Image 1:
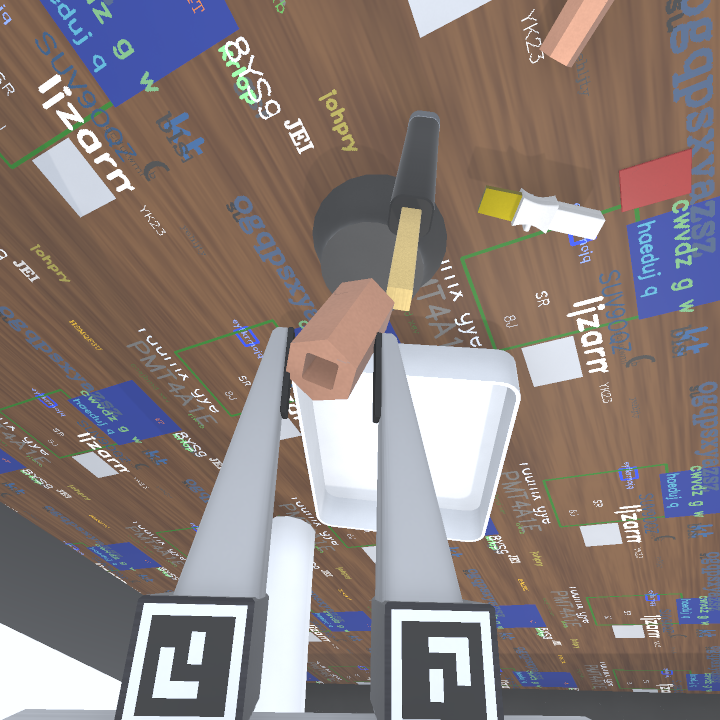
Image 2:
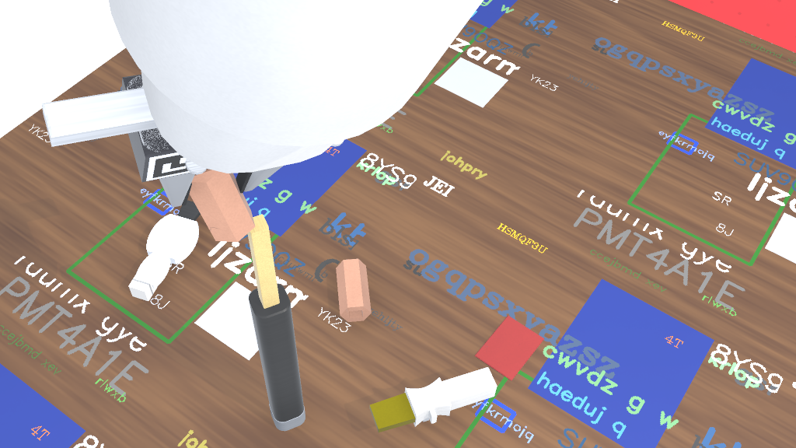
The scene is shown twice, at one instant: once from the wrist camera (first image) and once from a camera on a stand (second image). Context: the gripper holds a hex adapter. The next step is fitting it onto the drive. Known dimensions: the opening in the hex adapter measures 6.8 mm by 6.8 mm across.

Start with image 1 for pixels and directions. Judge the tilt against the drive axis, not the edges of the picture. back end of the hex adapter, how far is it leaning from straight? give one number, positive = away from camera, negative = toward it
-6.2°
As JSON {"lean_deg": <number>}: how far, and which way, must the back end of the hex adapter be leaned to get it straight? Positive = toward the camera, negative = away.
{"lean_deg": -6.2}
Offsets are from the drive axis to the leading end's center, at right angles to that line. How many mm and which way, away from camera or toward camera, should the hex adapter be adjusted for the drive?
1.2 mm toward the camera.
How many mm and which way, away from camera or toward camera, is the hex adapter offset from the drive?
1.2 mm away from the camera.
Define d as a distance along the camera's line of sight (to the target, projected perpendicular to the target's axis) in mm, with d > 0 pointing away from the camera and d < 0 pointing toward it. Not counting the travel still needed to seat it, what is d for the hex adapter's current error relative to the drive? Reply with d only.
1.2
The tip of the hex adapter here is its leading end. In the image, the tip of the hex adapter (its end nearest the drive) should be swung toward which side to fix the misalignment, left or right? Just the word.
left
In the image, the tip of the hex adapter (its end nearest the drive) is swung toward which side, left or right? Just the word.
right
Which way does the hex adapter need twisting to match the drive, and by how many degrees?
Counterclockwise, 7.3°
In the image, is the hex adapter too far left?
Yes
